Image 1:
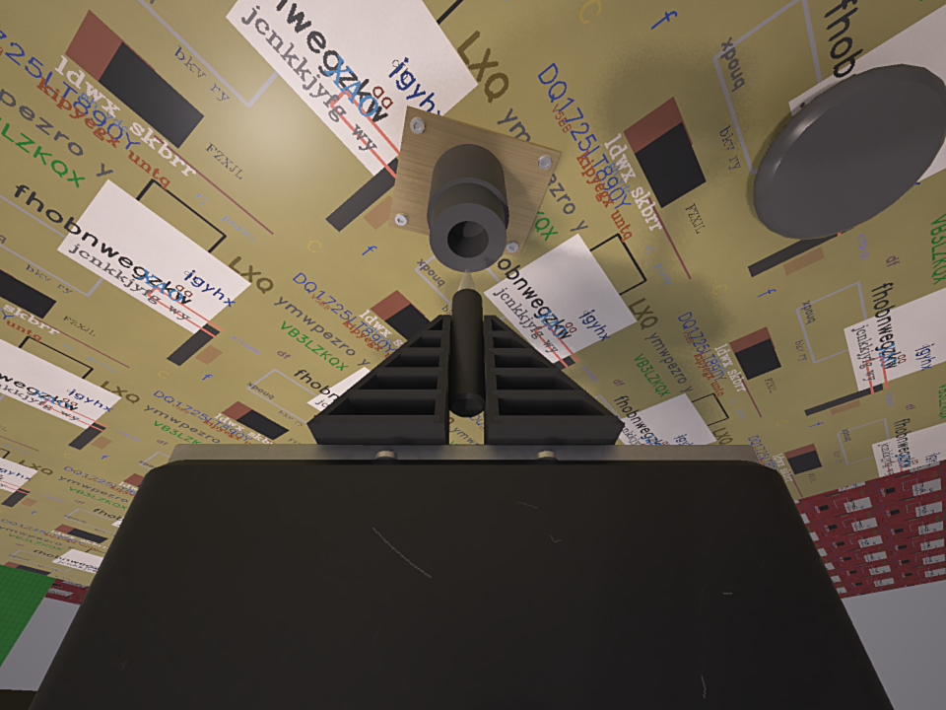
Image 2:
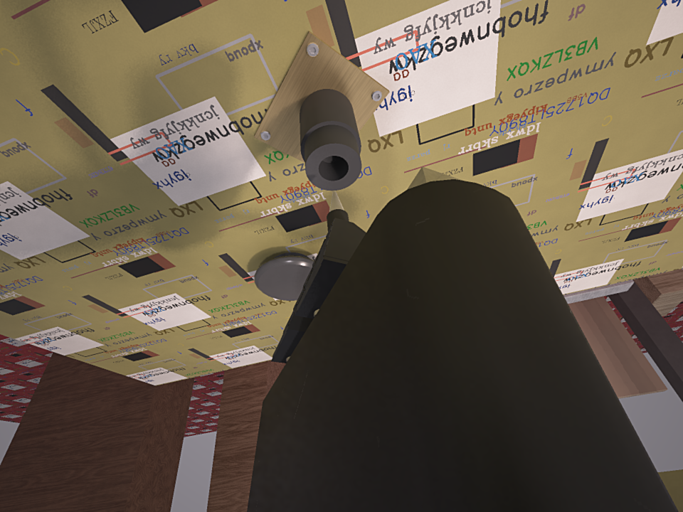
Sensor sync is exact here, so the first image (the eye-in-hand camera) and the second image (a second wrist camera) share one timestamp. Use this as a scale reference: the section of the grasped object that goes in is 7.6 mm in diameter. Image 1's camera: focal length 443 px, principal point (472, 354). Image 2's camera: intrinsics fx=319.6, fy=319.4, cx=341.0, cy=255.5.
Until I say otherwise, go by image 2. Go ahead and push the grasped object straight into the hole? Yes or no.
Yes. It's lined up and straight, so slide it straight in.
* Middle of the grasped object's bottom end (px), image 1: (467, 271)
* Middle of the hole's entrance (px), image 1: (467, 240)
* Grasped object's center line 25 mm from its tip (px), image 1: (467, 317)
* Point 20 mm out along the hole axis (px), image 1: (467, 270)
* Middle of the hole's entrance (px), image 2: (333, 168)
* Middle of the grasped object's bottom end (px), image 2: (334, 192)
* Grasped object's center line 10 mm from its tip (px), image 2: (336, 206)
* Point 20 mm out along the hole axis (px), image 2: (337, 194)
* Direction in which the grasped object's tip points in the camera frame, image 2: [-0.10, -0.78, 0.61]
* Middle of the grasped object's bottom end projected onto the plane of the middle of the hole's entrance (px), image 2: (331, 167)
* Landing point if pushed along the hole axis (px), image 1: (467, 243)

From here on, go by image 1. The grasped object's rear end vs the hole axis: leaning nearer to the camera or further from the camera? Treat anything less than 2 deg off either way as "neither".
neither
